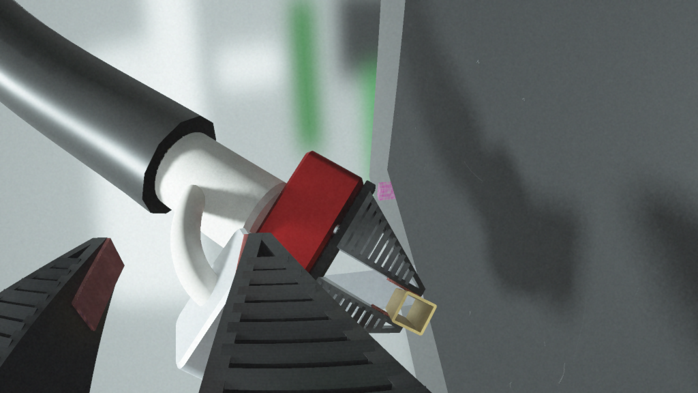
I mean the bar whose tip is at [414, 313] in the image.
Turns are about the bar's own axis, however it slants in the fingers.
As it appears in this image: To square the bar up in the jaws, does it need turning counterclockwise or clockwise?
Clockwise

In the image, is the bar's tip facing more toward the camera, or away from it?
Toward
